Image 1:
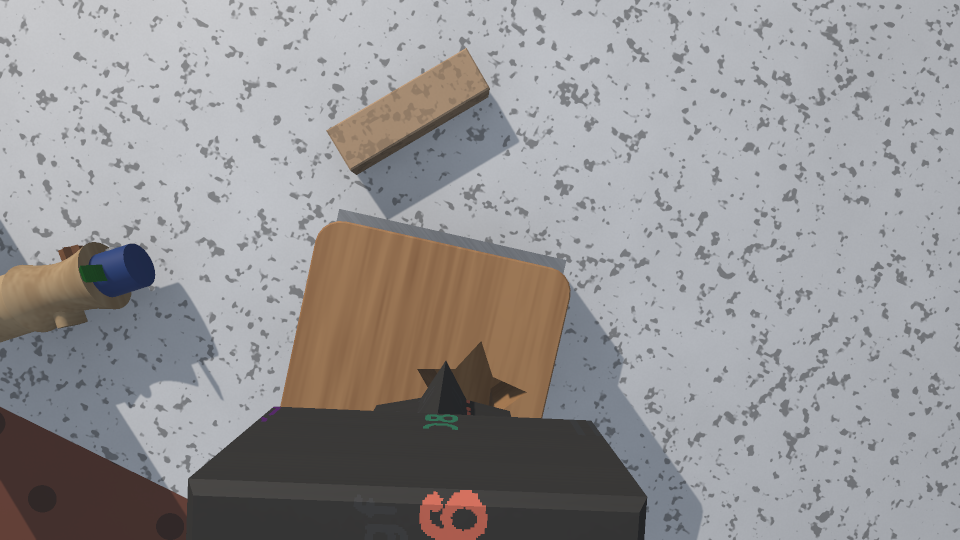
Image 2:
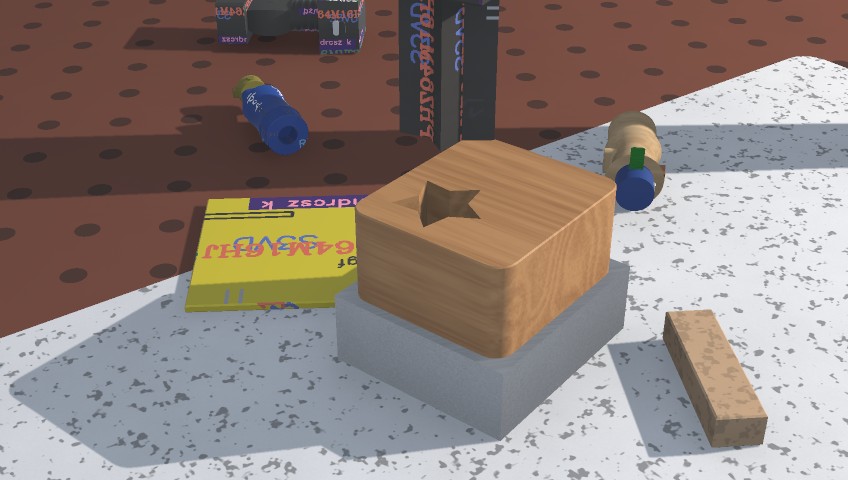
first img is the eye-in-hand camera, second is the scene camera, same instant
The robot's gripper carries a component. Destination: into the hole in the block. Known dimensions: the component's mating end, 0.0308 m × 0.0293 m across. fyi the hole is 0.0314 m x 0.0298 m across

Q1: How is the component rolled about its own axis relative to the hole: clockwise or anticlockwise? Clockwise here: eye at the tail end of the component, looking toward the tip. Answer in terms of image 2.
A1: Anticlockwise
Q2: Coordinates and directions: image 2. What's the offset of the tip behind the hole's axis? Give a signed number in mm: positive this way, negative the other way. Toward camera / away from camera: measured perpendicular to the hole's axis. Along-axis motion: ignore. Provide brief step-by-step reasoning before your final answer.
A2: Image 2: tip at x=449, y=129, hole at x=440, y=203
Image 1: tip at x=442, y=429, hole at x=468, y=398
Let g be the gap along the axis, d the offset away from image 2's camera, and s the offset to the right in image 2
s ≈ 2.6 mm
In image 2 it looks 23.9 mm out along the axis: 0.87 g + 0.49 d = 23.9
In image 1 it looks -6.4 mm across the axis (right is positive): -0.93 d - 0.37 s = -6.4
Solving: g = 24.2 mm, d = 5.8 mm
Final answer: 5.8
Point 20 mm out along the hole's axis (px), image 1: x=469, y=422
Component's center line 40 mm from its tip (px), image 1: x=431, y=520
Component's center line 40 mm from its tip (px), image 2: x=450, y=11
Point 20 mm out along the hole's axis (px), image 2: x=440, y=149
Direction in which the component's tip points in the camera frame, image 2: [0.00, 0.86, 0.52]
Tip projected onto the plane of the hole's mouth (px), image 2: x=448, y=194
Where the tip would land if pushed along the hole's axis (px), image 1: x=445, y=398
